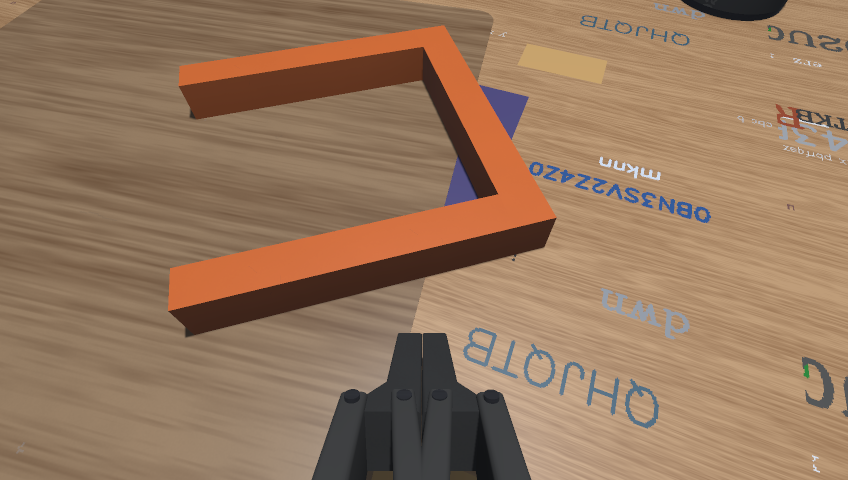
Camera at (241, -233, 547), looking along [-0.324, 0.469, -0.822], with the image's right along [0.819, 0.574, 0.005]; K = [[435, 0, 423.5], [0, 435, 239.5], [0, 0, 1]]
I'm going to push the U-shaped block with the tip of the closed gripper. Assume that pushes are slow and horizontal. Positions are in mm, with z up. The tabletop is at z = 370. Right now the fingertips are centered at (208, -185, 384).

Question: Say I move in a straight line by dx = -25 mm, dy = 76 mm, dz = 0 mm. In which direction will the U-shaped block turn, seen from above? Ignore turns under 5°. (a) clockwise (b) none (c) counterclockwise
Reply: c
